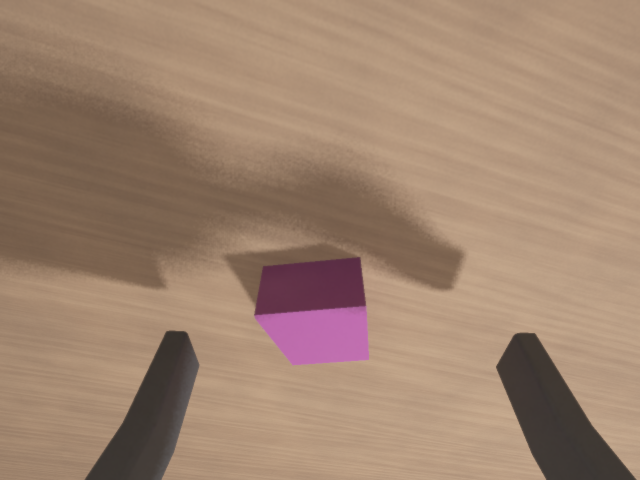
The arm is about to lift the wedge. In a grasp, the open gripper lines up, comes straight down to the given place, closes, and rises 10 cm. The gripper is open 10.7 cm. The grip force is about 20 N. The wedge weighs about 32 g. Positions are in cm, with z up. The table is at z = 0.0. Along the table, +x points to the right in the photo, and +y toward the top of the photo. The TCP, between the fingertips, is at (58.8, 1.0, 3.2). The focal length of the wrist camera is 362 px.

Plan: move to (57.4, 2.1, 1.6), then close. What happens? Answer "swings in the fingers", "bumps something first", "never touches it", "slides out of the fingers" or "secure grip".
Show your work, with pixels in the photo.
Open fingertips: (160, 294) and (458, 296)
Their height above the table: 1.6 cm
Way in: clear.
The fingers overlap it by 0.8 cm from their tips.
Width at the pads: 3.9 cm
Once gripped, the pads press on it about 5° from head-on.
Weight: about 32 g
Center of mass: (319, 318), 2.1 cm horizontally from the middle of where it's gripped
The pads can hold that.
Answer: secure grip

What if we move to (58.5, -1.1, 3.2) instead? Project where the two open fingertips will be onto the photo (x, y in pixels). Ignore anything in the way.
(198, 382) and (478, 383)

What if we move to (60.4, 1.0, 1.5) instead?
(248, 312) and (530, 314)

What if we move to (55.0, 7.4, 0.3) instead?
(44, 139) and (406, 141)
